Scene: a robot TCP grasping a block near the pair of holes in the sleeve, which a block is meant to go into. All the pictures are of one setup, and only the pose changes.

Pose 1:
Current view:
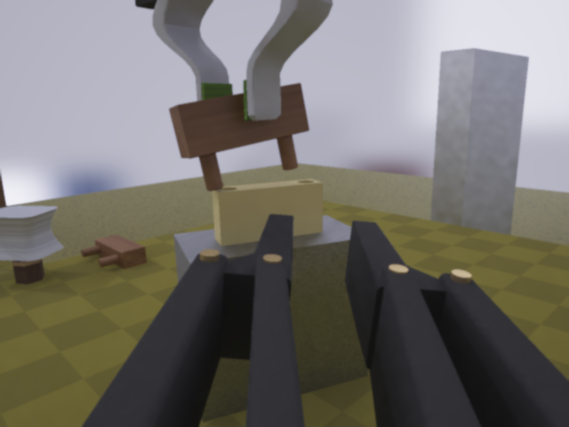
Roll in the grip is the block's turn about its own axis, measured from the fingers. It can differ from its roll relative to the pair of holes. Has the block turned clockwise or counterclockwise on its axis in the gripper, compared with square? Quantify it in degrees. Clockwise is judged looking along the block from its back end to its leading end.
Clockwise, 23°

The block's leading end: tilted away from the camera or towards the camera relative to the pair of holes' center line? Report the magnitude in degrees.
Towards, 1°

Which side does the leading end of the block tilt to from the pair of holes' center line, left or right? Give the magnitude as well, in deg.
Right, 10°

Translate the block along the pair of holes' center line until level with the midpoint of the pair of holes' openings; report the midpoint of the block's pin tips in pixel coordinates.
[254, 186]

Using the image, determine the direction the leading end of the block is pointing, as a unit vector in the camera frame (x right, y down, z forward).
[0.19, 0.95, 0.23]

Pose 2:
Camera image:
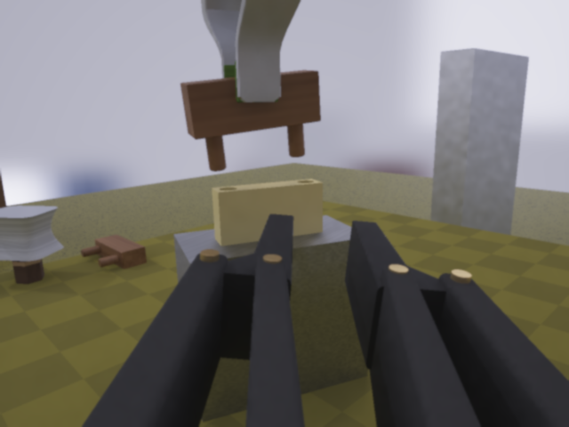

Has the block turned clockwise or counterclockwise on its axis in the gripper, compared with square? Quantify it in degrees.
0°

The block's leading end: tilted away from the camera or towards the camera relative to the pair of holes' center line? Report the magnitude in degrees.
Away, 7°

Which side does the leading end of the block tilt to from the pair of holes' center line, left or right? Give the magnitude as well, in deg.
Right, 3°

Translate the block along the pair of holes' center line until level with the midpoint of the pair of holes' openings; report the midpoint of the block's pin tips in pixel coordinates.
[259, 185]

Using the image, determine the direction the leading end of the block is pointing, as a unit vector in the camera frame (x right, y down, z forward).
[0.07, 0.93, 0.36]

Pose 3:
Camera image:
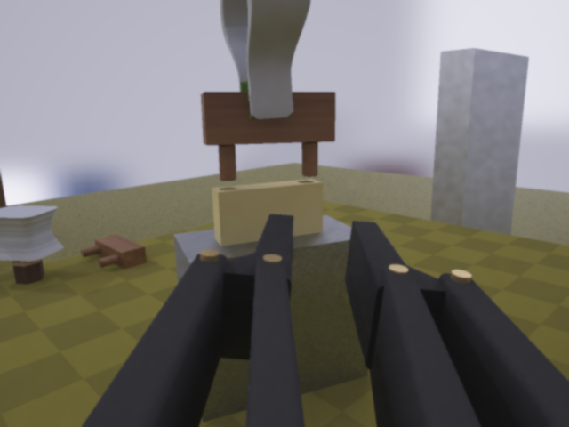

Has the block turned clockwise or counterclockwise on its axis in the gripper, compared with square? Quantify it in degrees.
0°

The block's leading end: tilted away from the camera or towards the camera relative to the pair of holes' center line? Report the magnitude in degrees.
Towards, 2°

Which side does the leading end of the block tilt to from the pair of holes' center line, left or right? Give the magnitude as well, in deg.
0°

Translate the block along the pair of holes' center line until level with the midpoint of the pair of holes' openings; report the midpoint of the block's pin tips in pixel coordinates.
[270, 186]

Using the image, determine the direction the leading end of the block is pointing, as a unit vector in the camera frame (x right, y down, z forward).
[0.02, 0.98, 0.20]

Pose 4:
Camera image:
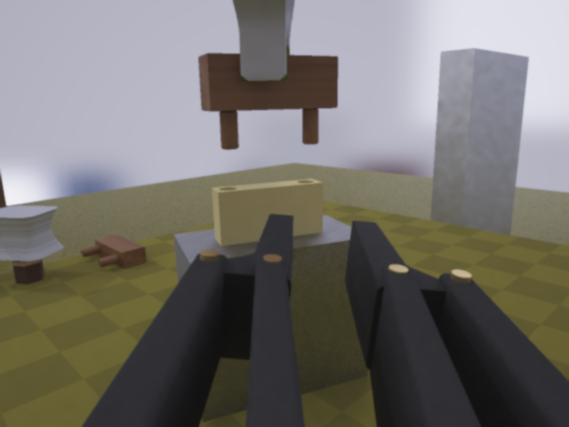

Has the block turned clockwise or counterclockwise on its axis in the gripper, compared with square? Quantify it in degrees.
Counterclockwise, 27°

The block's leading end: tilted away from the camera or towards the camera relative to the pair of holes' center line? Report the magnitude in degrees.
Away, 1°

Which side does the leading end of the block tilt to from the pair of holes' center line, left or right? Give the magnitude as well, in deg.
0°

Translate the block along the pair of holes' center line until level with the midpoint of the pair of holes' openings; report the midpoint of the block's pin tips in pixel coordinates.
[273, 187]

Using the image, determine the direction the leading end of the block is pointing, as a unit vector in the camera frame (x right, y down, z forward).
[0.01, 0.97, 0.26]

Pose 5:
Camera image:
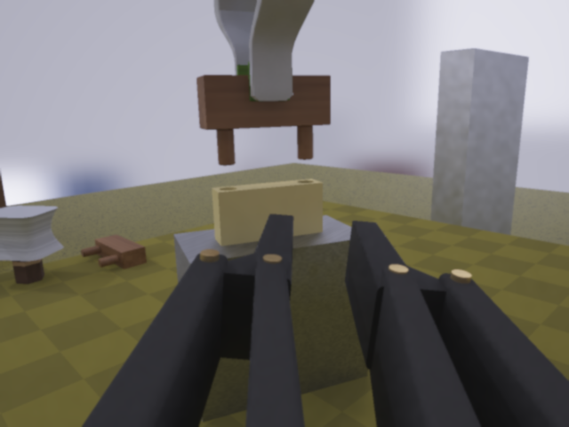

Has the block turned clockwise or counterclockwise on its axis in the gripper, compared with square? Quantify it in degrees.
0°

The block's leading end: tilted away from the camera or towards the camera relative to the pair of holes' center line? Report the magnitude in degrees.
0°

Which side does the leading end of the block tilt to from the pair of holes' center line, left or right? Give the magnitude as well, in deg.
0°

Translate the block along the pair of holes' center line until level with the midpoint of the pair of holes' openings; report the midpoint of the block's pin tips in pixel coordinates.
[268, 185]

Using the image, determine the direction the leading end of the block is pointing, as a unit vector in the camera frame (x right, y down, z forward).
[0.02, 0.97, 0.24]

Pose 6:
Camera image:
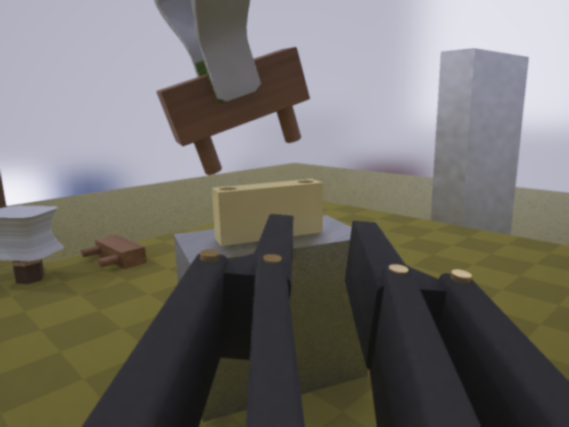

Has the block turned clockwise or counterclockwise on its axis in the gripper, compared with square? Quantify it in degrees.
0°

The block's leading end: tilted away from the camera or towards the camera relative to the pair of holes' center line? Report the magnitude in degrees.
Away, 9°

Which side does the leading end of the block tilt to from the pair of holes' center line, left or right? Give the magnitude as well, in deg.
Right, 15°

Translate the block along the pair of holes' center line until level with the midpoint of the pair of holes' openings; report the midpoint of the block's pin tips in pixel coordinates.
[256, 189]

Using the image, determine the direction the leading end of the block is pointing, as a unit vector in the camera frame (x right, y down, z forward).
[0.28, 0.88, 0.38]

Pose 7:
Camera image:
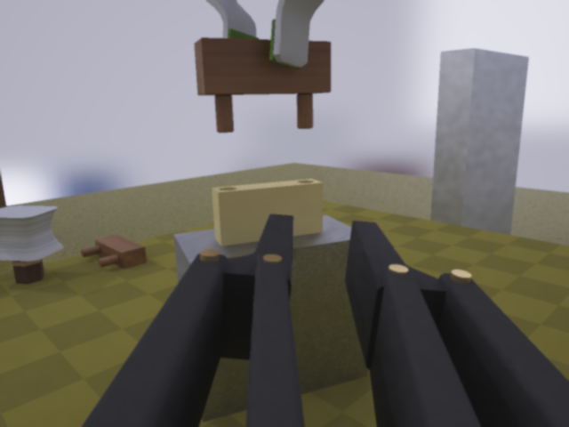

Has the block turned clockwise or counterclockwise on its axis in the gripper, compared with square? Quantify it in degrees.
Clockwise, 26°

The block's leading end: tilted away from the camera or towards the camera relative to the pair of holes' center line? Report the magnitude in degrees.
0°

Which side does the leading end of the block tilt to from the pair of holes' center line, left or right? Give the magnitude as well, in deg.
0°

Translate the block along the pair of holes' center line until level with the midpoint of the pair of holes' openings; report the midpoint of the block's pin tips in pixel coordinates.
[268, 185]

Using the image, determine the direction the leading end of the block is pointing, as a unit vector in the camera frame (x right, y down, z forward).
[0.03, 0.97, 0.24]

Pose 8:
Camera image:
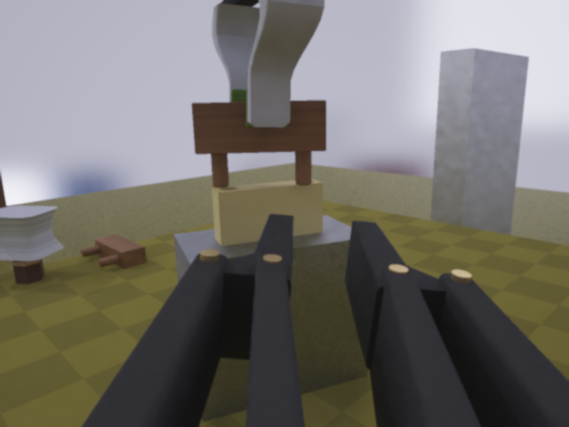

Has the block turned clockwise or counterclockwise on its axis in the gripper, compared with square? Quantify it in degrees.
Clockwise, 20°

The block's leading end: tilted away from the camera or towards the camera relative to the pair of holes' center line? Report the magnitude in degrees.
0°

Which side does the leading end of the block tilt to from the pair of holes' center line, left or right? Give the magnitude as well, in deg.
0°

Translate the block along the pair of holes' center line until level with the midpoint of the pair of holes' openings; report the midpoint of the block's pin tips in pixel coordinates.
[262, 185]

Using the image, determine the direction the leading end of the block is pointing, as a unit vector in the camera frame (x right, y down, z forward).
[0.02, 0.97, 0.24]
